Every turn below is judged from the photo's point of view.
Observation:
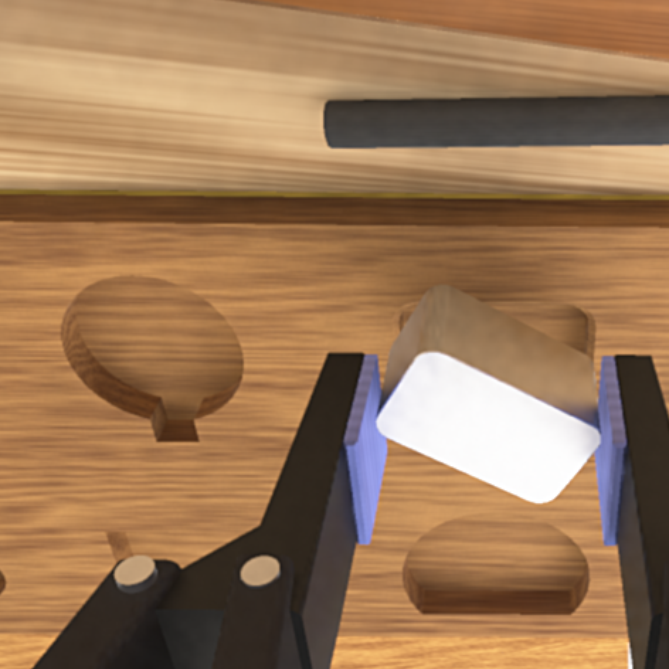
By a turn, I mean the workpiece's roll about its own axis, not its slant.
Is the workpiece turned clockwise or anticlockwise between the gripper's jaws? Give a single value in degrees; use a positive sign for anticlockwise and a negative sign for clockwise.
-31
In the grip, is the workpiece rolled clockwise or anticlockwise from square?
Clockwise
